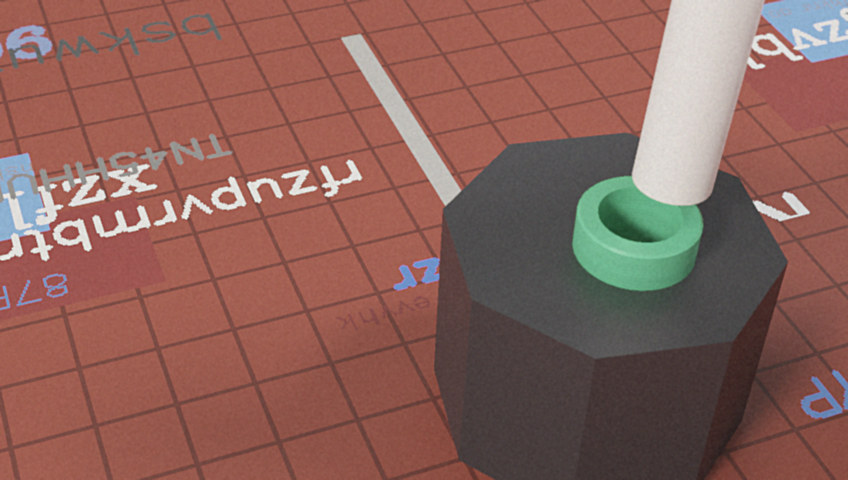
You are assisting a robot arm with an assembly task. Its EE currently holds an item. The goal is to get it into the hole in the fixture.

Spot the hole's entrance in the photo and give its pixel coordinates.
[640, 214]
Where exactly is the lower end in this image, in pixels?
[672, 180]
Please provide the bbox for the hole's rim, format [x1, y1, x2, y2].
[597, 187, 682, 242]
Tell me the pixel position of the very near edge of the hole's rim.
[634, 241]
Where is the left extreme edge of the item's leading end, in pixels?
[632, 172]
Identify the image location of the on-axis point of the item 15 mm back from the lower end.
[691, 103]
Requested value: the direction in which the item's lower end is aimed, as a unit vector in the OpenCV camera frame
[-0.09, 0.78, 0.62]
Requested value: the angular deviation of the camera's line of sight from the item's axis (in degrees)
56
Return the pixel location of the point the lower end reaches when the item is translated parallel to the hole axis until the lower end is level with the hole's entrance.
[667, 204]
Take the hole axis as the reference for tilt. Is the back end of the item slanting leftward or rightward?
It slants rightward.
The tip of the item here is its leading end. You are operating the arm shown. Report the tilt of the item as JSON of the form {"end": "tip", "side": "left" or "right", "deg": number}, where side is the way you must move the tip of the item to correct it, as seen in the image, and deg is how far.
{"end": "tip", "side": "right", "deg": 2}
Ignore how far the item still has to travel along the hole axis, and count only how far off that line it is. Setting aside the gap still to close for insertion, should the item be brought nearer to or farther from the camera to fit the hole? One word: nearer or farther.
nearer
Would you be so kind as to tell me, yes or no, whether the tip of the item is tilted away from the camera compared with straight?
No
